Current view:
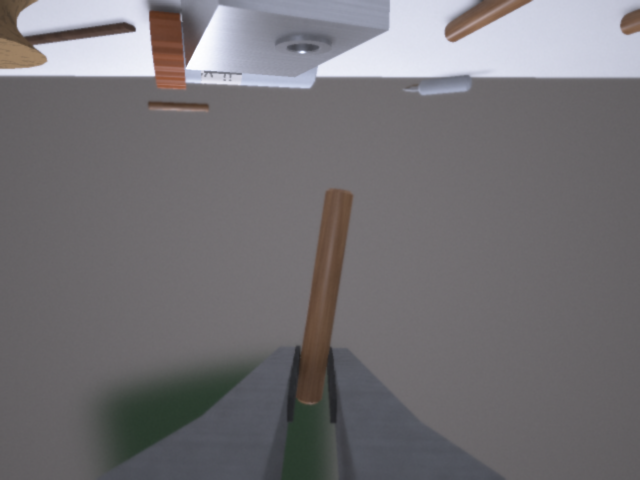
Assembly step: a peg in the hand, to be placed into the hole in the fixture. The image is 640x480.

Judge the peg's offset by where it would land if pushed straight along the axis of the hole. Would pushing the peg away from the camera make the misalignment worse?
No
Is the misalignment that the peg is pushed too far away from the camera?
No
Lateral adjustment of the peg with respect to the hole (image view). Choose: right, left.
Left
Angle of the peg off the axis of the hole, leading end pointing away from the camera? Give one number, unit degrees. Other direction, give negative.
10.1
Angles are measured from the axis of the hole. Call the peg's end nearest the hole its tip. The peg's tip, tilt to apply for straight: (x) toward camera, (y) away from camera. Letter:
x
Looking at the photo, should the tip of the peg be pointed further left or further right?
It should be pointed further left.
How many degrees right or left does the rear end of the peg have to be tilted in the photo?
9.0° right.
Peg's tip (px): [340, 190]
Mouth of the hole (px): [303, 48]
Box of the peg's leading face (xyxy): [329, 188, 350, 191]
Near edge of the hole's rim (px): [302, 43]
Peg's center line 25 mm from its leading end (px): [327, 272]
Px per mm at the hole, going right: 3.5
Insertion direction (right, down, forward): [-0.01, -0.97, -0.23]
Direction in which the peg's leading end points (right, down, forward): [0.15, -0.99, -0.05]
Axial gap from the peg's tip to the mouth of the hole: 39.8 mm
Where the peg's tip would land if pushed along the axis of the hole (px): [340, 44]
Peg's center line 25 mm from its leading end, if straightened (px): [339, 270]
